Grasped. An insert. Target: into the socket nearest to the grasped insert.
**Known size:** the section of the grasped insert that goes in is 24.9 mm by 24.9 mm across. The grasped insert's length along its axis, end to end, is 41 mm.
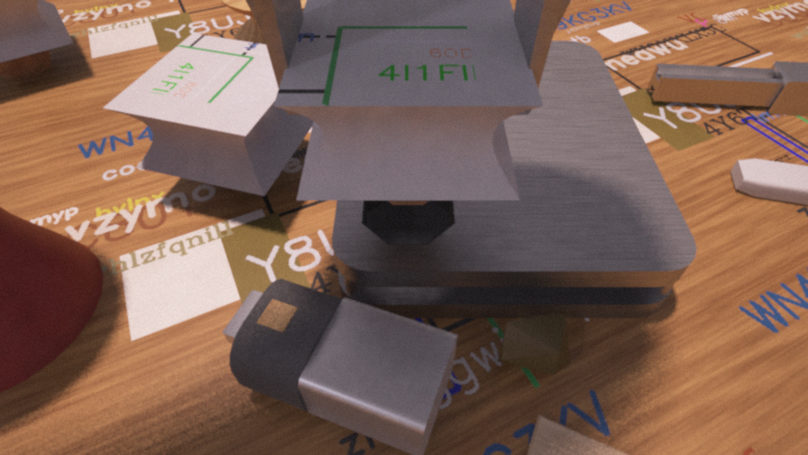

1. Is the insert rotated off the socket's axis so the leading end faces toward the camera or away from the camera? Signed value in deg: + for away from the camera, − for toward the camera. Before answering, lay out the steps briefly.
If it were straight, the insert would be seen about 47° from end-on
It's seen about 47° from end-on
Its tail end leans 47 - 47 = 0°
Answer: 0
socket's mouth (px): (408,209)
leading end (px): (408,179)
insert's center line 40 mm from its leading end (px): (408,44)
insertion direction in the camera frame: [0.00, 0.66, 0.75]
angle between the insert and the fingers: 0°
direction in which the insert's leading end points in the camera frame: [0.00, 0.66, 0.75]
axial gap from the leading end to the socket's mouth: 12.1 mm
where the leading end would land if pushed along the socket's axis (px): (408,209)
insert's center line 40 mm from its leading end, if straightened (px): (408,44)
